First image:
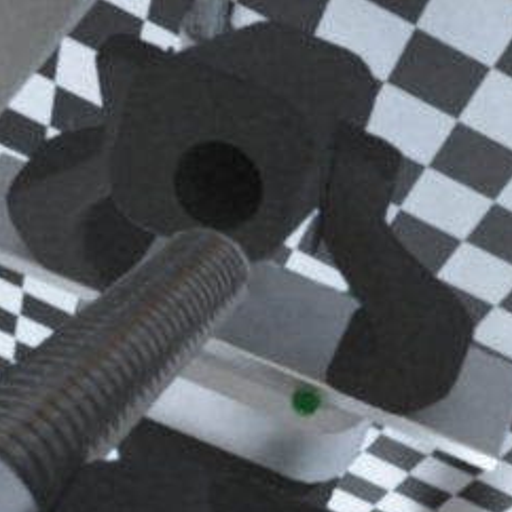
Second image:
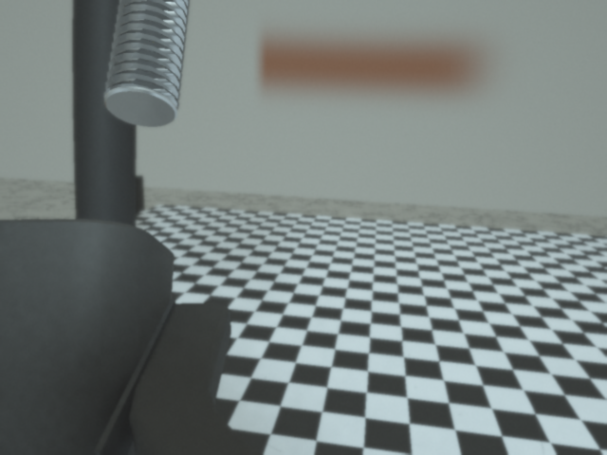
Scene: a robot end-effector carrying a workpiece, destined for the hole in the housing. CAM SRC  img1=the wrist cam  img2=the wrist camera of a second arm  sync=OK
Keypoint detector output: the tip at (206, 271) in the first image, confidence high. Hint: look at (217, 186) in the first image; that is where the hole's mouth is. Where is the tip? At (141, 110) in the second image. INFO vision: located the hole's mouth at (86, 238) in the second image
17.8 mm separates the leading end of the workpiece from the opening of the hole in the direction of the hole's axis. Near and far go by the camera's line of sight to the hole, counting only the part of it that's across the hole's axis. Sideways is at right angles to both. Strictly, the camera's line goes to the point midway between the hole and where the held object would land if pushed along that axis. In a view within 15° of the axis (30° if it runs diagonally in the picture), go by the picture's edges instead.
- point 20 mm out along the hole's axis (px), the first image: (145, 240)
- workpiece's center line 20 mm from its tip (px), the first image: (123, 350)
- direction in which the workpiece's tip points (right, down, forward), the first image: [0.13, -0.30, 0.95]
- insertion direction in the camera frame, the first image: [0.16, -0.32, 0.93]
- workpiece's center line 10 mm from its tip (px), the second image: (149, 49)
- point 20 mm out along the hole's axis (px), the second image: (103, 103)
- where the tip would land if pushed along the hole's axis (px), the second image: (129, 234)
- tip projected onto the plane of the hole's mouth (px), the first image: (261, 219)
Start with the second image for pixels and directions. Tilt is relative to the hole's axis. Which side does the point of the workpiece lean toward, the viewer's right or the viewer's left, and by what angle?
The viewer's left, 2°
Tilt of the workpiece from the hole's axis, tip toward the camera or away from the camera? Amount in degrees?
1° toward
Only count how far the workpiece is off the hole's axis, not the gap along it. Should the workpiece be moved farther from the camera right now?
Yes
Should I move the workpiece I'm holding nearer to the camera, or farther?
I should move it farther.
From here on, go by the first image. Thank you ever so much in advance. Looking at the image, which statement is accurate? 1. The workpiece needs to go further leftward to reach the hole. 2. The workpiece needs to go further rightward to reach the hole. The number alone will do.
1
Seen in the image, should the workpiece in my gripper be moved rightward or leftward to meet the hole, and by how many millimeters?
Leftward, 5.2 mm
